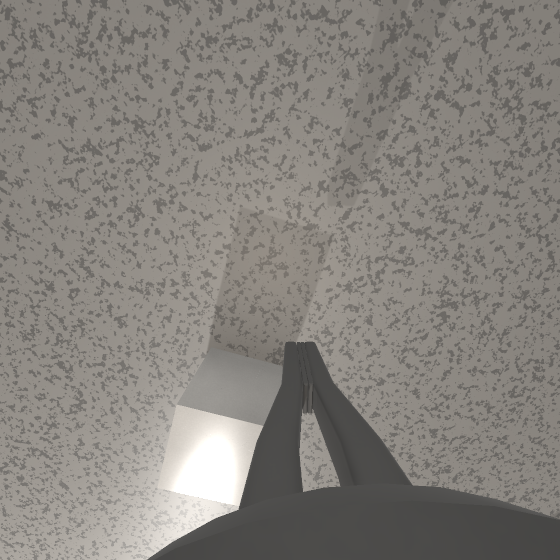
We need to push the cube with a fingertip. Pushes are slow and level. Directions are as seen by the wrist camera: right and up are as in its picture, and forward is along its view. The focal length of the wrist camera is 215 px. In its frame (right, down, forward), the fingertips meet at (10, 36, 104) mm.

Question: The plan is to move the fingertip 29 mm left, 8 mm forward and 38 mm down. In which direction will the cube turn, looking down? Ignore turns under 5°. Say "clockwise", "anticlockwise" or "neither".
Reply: neither

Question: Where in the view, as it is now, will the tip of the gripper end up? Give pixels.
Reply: (243, 421)
